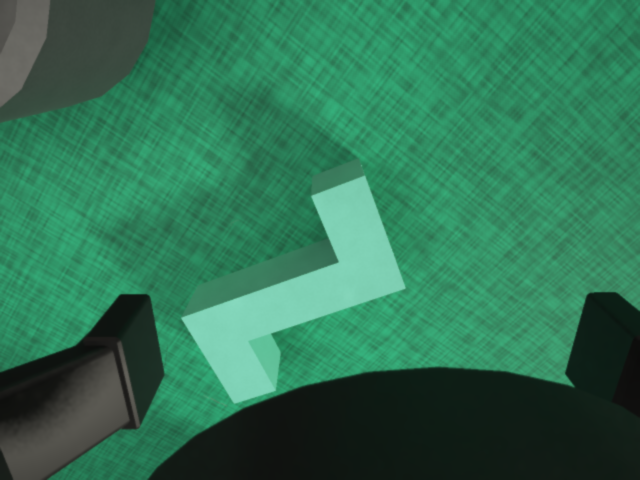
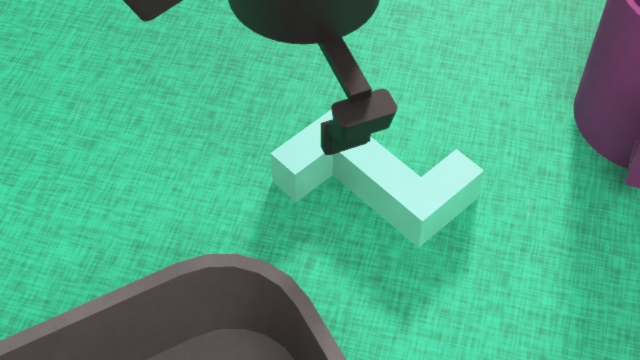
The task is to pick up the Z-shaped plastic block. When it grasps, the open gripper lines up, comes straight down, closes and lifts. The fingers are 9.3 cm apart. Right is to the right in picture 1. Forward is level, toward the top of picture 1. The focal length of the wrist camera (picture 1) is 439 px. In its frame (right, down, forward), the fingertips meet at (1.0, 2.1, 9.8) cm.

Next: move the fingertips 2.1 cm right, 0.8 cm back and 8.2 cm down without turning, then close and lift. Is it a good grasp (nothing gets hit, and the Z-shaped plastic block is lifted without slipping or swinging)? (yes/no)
yes

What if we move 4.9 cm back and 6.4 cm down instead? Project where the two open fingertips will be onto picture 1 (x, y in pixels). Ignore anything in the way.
(230, 341) and (461, 340)

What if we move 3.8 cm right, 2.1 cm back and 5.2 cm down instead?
(325, 298) and (590, 297)

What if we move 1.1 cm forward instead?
(151, 295) and (585, 294)
